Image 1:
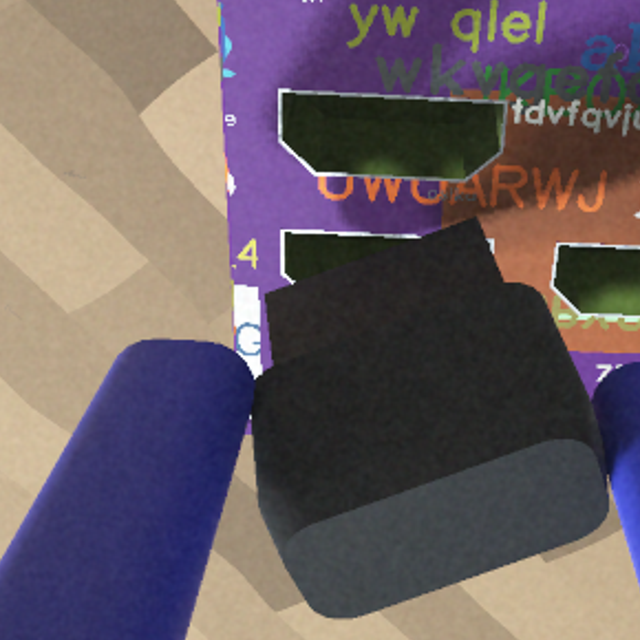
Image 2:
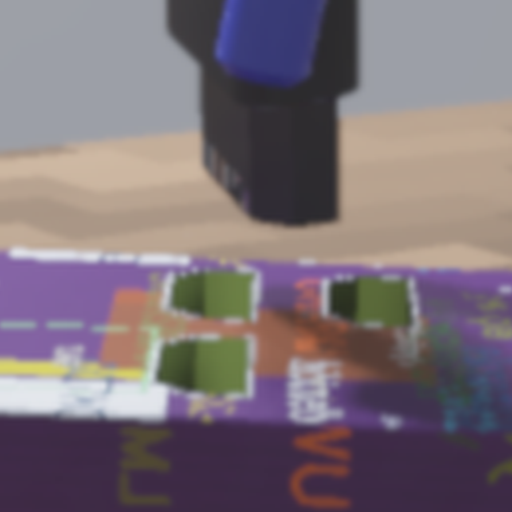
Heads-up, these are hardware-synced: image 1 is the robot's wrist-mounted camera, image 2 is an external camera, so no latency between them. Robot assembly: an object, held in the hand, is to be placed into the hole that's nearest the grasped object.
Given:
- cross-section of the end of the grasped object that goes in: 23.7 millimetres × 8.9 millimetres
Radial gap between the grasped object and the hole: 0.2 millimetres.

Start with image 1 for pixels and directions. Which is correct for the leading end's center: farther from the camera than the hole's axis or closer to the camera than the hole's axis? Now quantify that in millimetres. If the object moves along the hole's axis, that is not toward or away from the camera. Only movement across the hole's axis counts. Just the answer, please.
closer, 5.5 mm
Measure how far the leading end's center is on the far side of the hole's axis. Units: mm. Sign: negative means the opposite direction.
-5.5
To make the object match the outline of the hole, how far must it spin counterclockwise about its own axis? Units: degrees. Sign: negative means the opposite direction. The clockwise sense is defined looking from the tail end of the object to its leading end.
-20
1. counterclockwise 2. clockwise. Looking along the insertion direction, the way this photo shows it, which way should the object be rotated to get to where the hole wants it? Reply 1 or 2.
2
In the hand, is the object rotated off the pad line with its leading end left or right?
left
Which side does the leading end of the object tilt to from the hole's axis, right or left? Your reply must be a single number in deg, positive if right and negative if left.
-11
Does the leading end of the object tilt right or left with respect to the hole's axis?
left
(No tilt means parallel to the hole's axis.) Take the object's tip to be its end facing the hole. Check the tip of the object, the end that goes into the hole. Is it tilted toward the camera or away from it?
Toward the camera
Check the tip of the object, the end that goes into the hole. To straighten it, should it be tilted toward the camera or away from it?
Away from it
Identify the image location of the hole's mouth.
(386, 270)
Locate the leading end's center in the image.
(383, 285)
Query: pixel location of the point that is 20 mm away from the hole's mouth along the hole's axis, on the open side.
(379, 372)
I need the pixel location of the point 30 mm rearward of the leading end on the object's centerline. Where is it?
(437, 488)
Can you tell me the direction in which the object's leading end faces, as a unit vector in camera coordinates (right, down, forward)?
[-0.18, -0.58, 0.80]
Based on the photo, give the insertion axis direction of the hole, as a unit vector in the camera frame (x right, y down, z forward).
[0.01, -0.54, 0.84]
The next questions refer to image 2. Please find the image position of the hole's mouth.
(211, 293)
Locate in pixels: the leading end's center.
(264, 190)
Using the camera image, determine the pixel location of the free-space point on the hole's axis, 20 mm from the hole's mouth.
(216, 114)
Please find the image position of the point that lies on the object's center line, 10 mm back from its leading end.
(262, 104)
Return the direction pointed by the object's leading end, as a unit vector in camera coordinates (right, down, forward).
[0.04, 0.96, 0.27]
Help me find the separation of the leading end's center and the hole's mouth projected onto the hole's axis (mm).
11.7 mm
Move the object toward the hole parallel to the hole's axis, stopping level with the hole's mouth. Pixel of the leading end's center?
(261, 295)
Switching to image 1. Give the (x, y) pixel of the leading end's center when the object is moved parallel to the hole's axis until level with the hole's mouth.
(386, 230)
